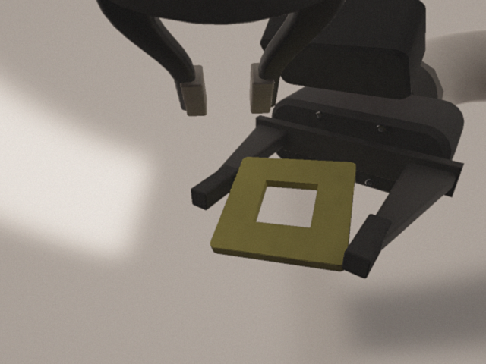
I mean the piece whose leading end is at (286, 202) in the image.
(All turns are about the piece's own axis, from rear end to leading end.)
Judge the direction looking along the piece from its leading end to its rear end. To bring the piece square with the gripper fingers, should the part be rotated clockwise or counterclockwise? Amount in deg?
clockwise, 18°
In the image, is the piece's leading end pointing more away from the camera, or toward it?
toward
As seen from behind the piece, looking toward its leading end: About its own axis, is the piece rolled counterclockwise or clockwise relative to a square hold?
clockwise
